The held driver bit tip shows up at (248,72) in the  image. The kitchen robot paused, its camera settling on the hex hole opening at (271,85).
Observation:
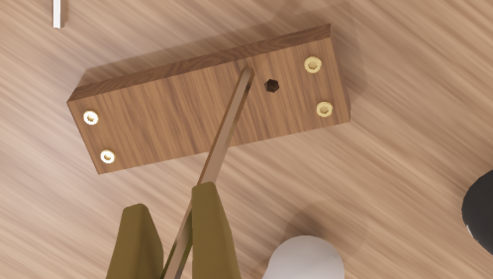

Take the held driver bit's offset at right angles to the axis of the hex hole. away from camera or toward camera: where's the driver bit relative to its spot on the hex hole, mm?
toward camera, 2.6 mm
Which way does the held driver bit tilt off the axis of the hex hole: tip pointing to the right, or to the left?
Right
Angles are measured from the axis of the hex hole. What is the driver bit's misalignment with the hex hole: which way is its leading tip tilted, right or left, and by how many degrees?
Right, 4 degrees
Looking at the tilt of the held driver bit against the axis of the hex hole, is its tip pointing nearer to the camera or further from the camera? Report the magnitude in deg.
10° nearer
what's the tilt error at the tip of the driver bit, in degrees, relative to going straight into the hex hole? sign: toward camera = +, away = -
+10°
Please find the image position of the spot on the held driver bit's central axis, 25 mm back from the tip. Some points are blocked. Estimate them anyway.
(226,131)
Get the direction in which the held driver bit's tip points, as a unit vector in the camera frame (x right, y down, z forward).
[0.27, -0.69, 0.67]
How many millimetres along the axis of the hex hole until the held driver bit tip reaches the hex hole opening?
0.4 mm
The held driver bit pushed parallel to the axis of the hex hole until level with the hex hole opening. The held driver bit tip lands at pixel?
(248,71)
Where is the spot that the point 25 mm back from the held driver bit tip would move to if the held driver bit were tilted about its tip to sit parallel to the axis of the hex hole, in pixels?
(236,117)
